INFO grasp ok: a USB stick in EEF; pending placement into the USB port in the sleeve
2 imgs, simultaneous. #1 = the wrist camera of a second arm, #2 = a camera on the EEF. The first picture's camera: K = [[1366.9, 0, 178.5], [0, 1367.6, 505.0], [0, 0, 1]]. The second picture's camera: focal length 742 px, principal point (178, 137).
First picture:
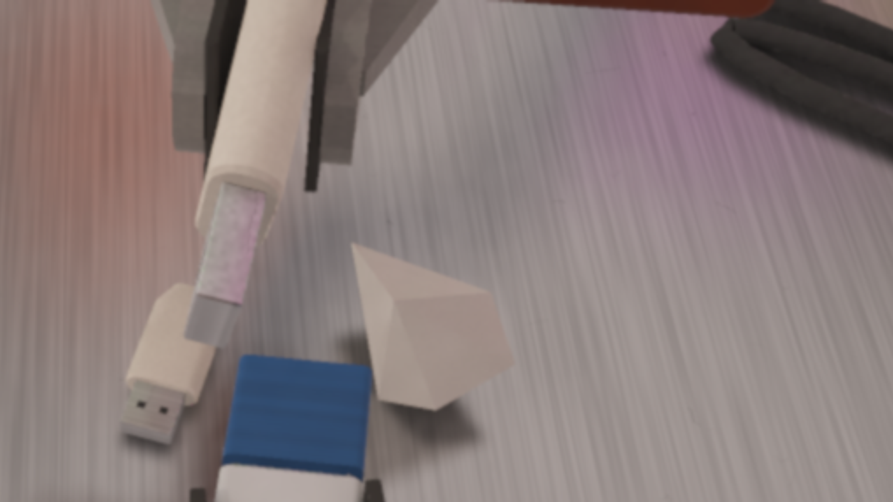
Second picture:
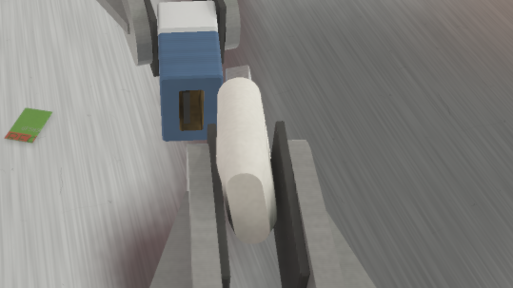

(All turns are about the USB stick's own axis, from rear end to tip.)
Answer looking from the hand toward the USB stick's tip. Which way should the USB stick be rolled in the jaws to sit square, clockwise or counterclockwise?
Clockwise
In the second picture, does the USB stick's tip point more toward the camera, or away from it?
Away
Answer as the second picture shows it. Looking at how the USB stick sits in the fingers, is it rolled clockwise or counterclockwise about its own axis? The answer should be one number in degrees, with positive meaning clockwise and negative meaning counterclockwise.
-10
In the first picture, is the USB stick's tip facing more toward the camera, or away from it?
Toward
